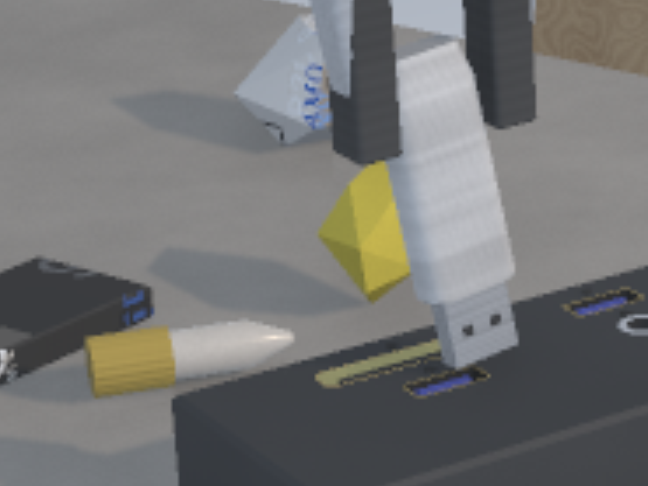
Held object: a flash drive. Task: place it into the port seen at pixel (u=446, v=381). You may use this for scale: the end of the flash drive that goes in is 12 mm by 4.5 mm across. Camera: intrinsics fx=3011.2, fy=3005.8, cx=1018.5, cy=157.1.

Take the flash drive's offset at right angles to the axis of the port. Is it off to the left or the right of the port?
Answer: right
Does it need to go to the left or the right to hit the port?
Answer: left
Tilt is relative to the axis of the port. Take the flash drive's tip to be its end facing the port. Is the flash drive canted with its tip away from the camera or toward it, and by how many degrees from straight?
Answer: Tip toward the camera, 2°
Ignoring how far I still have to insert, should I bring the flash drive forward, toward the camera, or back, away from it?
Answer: I should bring it forward.
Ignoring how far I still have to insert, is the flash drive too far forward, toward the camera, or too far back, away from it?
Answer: It's too far back.
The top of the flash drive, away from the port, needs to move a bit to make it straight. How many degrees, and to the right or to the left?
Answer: 9° to the right
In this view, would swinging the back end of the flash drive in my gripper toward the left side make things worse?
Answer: Yes
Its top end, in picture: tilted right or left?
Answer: left
